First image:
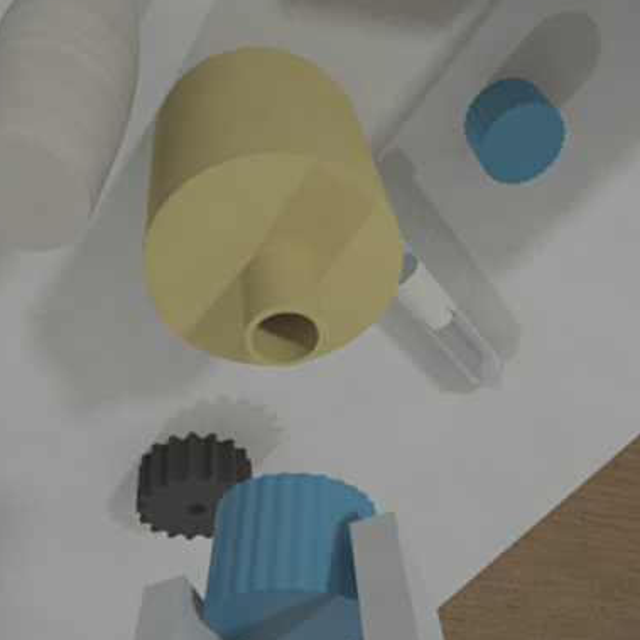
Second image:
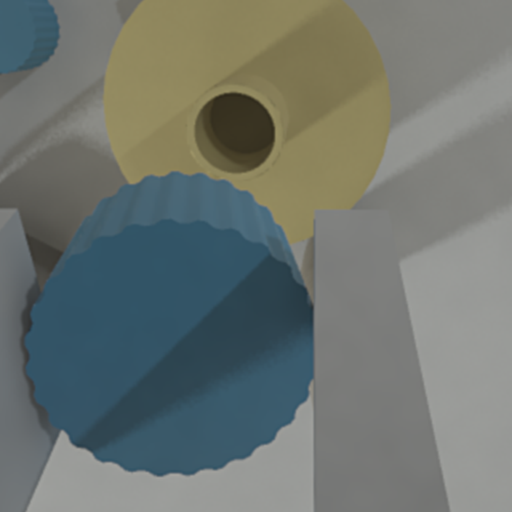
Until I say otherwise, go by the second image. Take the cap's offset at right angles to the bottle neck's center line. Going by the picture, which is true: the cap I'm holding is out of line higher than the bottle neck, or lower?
lower
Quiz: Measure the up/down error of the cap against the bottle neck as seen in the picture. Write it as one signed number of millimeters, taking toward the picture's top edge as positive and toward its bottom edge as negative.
-7.1 mm
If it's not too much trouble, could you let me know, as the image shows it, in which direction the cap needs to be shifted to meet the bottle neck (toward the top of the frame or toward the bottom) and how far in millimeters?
Toward the top of the frame, 7.1 mm
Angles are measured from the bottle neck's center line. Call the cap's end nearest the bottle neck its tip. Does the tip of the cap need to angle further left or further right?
Further right
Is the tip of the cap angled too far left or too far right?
Too far left
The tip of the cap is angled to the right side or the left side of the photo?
It is angled to the left side.
